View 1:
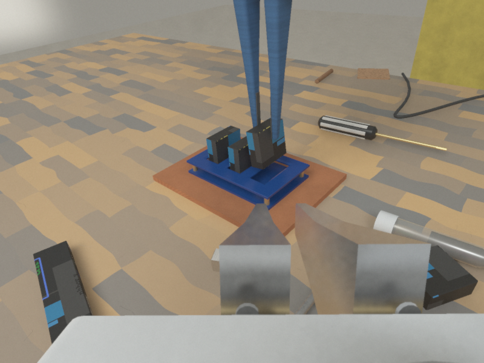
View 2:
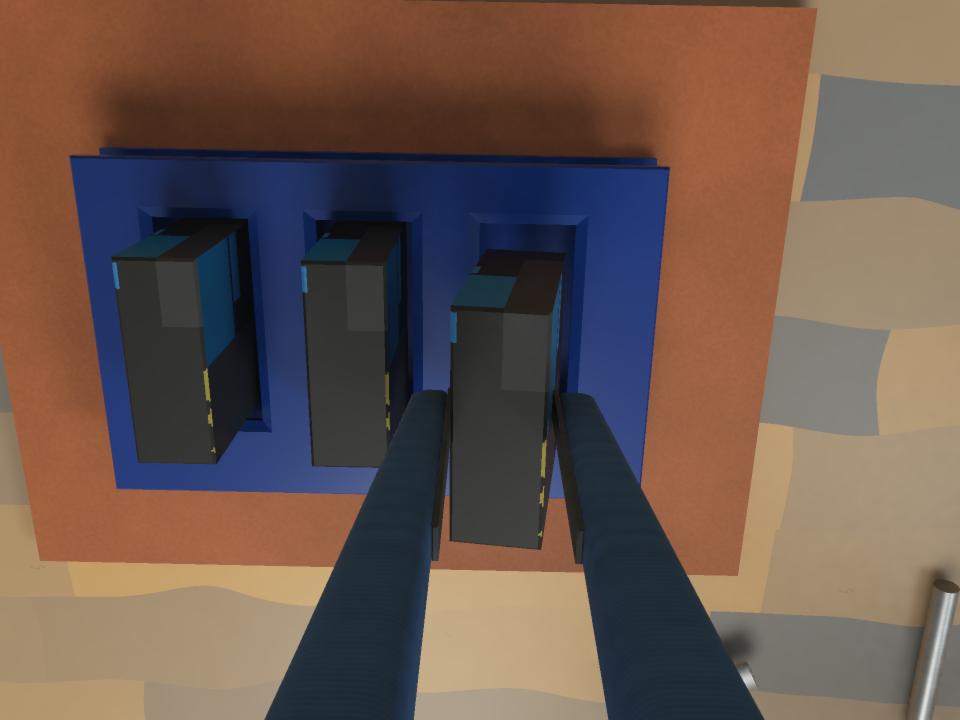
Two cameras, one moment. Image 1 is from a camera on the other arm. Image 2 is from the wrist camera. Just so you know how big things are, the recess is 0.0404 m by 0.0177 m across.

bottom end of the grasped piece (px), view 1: [269, 160]
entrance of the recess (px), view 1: [270, 170]
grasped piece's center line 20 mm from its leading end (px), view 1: [266, 140]
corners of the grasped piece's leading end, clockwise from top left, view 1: [252, 166], [275, 151], [285, 153], [263, 169]
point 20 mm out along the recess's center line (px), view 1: [270, 152]
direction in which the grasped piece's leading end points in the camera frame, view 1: [0.16, 0.84, 0.51]
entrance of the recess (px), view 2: [524, 331]
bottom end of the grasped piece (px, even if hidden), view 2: [522, 350]
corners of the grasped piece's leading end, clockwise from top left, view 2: [489, 251], [563, 254], [553, 443], [485, 438]
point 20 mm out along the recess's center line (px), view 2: [528, 367]
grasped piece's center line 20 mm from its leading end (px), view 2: [510, 393]
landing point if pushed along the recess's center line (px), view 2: [520, 331]
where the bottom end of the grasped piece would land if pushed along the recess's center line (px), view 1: [269, 170]
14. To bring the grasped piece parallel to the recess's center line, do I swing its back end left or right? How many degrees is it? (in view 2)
right, 7.7°
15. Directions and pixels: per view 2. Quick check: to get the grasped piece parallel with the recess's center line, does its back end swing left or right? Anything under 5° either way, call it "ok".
right
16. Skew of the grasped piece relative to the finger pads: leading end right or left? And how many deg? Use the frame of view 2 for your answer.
right, 7.7°
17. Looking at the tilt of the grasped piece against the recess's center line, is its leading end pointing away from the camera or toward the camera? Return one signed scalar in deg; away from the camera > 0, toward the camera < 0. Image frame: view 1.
-4.6
